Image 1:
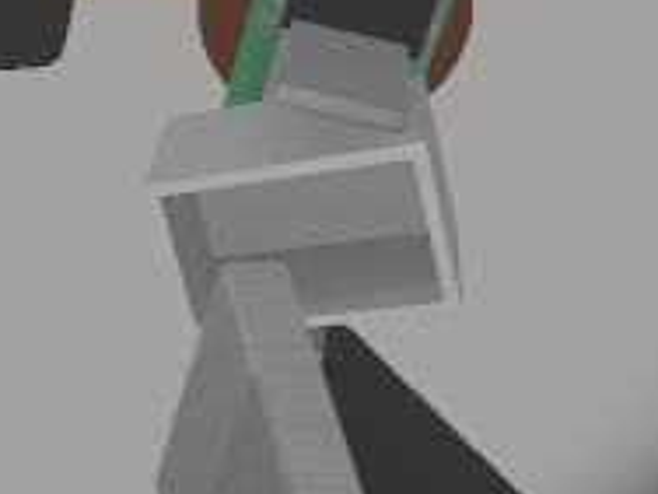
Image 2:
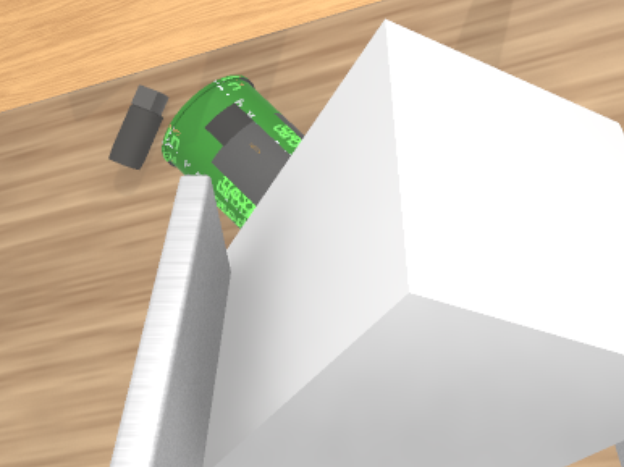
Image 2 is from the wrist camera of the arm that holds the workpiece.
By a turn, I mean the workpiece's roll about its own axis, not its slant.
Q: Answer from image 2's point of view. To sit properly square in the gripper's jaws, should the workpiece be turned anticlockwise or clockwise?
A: anticlockwise

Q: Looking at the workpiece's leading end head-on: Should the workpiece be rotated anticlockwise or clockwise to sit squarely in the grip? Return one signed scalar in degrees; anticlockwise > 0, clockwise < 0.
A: -28

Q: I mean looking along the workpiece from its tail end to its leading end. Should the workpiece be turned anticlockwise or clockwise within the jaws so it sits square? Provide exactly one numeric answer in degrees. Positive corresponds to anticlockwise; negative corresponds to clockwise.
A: 28

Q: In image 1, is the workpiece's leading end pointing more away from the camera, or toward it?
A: toward

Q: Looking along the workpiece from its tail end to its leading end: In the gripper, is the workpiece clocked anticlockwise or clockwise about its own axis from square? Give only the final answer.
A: clockwise
